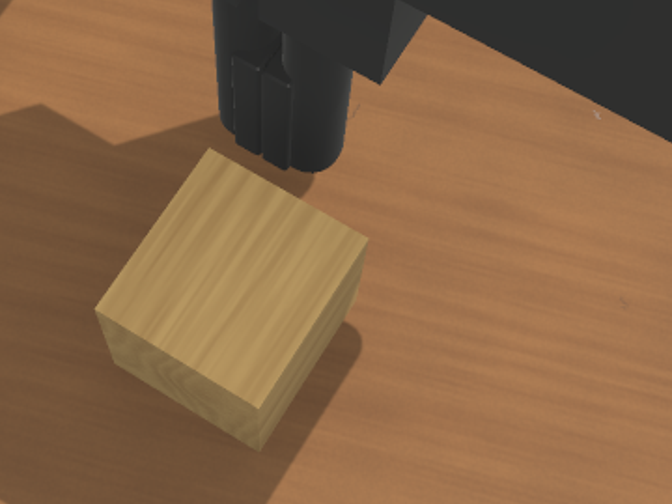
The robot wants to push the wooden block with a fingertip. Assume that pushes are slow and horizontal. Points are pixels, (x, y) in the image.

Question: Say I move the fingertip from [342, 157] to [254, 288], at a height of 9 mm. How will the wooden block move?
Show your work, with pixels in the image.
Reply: In the image, it goes mostly down.
The center of mass is at [234, 304]. Projected to the push's height, it's at [235, 317].
The push's line passes through the center of mass.
Pushing down, through the center of mass, slides it with almost no turn.
Answer: It slides along with almost no turn.
